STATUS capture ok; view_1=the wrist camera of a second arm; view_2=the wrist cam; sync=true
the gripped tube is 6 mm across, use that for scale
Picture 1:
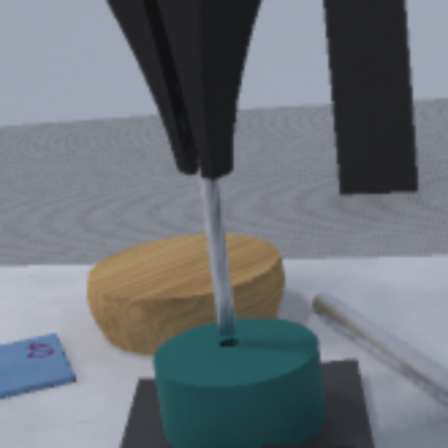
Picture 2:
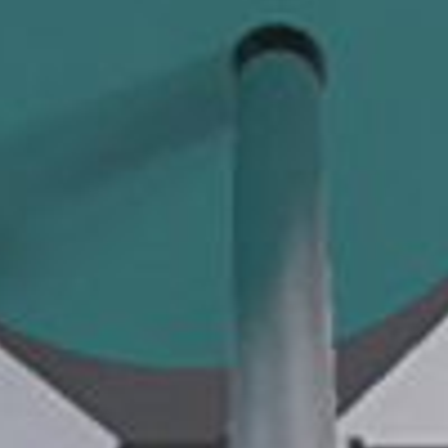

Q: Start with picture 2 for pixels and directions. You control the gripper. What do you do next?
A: It's lined up and straight, so slide it straight in.
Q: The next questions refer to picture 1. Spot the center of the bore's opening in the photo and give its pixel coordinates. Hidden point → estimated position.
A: (229, 342)
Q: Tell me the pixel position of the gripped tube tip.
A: (227, 332)
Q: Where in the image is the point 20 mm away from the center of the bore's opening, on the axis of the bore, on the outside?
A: (222, 286)
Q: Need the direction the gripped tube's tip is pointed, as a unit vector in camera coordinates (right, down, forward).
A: [0.09, 0.95, 0.30]
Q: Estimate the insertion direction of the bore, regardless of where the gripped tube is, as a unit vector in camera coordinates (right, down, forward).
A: [0.09, 0.95, 0.30]
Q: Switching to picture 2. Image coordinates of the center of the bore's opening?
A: (276, 69)
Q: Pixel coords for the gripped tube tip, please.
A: (276, 89)
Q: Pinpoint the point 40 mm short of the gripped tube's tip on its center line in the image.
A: (282, 379)
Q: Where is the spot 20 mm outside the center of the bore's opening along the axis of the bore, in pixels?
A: (278, 194)
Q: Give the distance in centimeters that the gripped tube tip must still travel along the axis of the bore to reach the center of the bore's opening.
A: 0.36 cm
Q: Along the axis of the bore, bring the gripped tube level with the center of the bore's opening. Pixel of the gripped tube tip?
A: (276, 69)
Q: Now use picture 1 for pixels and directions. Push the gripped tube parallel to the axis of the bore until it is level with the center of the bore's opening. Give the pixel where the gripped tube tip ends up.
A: (229, 342)
